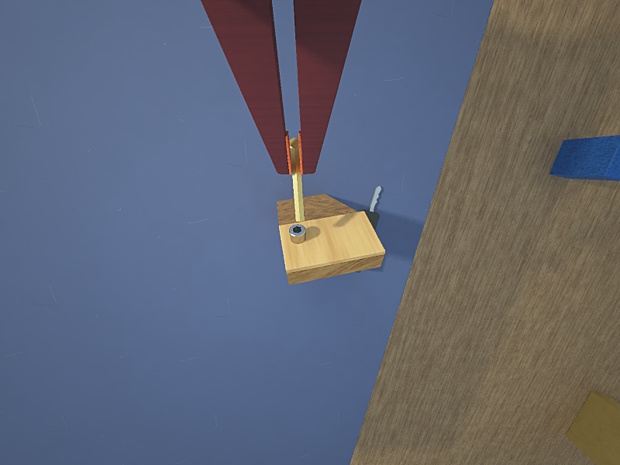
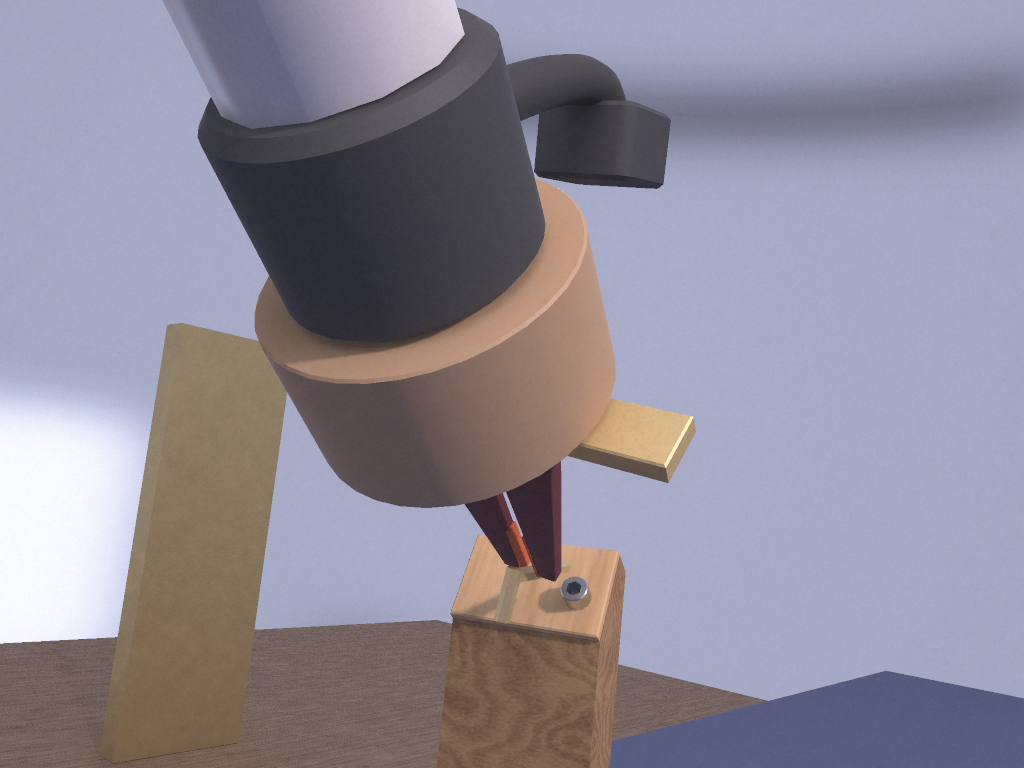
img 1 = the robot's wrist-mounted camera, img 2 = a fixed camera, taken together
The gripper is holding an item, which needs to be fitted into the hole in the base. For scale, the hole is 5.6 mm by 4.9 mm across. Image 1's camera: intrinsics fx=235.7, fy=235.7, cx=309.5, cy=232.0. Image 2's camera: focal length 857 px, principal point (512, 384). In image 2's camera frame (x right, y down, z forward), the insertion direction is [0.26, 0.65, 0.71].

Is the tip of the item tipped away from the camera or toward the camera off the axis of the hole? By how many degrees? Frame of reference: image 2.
Away, 27°

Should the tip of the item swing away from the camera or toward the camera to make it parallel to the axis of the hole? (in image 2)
Toward

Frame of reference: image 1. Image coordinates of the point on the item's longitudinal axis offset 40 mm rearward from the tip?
(294, 140)

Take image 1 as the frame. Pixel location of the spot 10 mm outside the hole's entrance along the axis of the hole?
(295, 217)

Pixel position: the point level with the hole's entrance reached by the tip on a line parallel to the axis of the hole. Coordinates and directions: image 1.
(301, 232)

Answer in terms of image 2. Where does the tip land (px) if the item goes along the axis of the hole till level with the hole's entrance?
(570, 580)

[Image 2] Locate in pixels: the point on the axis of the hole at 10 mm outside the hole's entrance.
(567, 573)

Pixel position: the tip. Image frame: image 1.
(300, 221)

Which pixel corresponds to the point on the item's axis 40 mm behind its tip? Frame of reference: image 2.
(510, 576)

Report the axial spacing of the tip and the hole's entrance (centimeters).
0.9 cm

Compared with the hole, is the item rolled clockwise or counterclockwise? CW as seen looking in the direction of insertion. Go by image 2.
Clockwise

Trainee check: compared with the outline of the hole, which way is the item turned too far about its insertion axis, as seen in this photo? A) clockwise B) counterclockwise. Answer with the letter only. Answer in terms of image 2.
A

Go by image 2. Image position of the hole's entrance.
(573, 588)

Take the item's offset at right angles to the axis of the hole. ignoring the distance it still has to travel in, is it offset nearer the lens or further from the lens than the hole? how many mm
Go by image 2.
further from the lens, 3 mm

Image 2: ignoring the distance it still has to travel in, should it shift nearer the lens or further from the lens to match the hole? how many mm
nearer the lens, 3 mm

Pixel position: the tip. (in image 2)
(564, 566)

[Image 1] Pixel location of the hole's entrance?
(297, 229)

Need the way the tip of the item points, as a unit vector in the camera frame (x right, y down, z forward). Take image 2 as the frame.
[0.45, 0.11, 0.88]

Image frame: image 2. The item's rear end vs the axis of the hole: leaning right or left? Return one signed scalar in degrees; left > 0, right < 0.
23

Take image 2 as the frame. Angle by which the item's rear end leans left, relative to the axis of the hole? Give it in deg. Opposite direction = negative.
23
